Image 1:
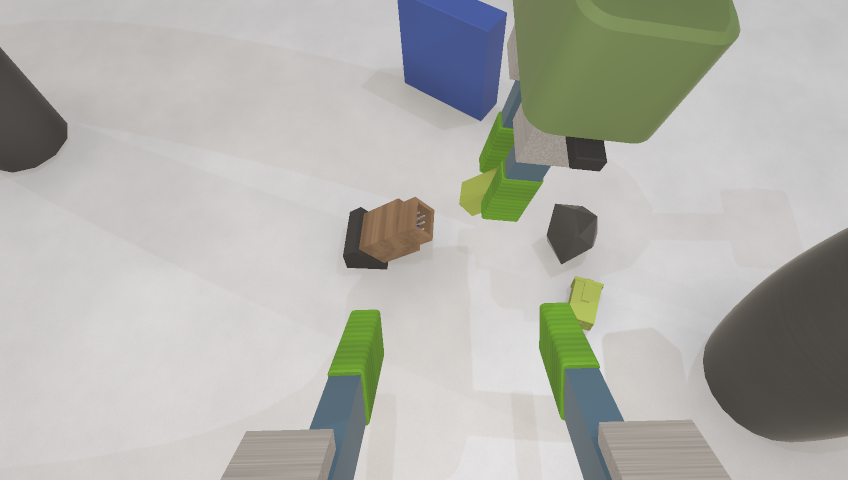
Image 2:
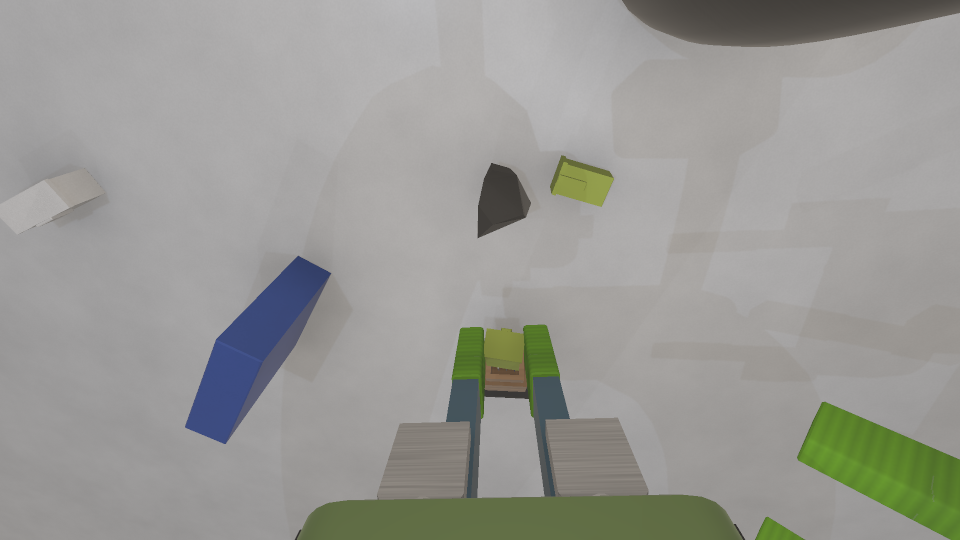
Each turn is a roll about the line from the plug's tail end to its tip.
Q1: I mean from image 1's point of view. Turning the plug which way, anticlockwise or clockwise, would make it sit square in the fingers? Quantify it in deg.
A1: anticlockwise, 11°
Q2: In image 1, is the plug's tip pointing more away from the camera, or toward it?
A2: away
